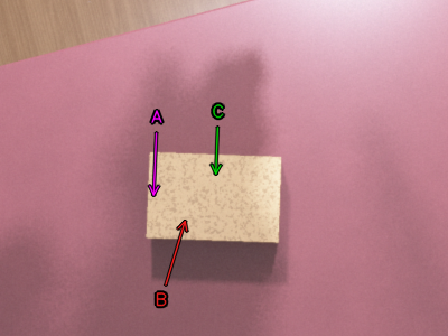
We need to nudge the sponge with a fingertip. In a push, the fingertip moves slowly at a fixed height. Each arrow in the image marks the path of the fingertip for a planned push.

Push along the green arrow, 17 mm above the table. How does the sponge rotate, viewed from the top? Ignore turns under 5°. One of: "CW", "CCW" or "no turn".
no turn
